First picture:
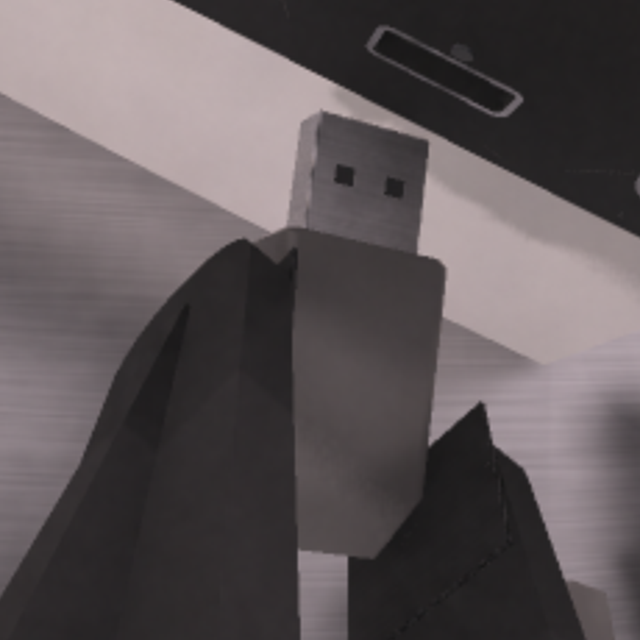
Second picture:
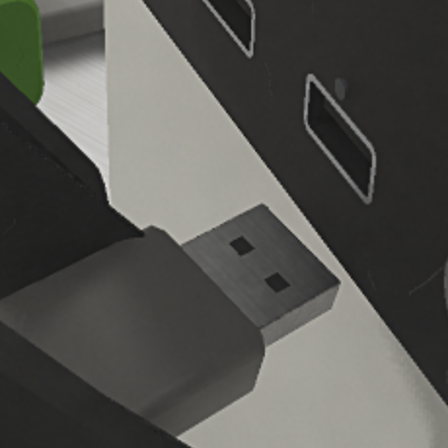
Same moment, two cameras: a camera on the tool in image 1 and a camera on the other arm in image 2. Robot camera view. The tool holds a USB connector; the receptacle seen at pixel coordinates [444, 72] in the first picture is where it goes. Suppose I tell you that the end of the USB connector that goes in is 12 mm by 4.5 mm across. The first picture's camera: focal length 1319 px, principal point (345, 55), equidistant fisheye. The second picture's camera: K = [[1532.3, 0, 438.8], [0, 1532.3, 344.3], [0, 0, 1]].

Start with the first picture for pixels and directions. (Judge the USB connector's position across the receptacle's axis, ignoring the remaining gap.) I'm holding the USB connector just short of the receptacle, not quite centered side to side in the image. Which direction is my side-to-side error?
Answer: Leftward.
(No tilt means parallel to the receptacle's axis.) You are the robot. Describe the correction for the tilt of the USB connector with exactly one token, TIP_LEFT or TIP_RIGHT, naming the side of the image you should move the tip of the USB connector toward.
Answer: TIP_RIGHT
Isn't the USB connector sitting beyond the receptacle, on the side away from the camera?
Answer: Yes
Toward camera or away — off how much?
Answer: 15 mm away from the camera.
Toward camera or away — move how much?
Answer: 15 mm toward the camera.
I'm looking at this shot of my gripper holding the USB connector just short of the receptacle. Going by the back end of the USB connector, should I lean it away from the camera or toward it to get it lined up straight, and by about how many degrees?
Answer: Toward the camera, 3°
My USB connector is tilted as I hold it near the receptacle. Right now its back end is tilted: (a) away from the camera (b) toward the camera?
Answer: a
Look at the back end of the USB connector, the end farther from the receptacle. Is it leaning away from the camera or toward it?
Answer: Away
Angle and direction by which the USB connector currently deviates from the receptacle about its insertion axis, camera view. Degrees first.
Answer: 13° clockwise
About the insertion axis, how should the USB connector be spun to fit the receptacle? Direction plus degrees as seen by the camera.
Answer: CCW 13°
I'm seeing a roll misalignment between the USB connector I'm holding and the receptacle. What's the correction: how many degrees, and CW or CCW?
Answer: 13° CCW
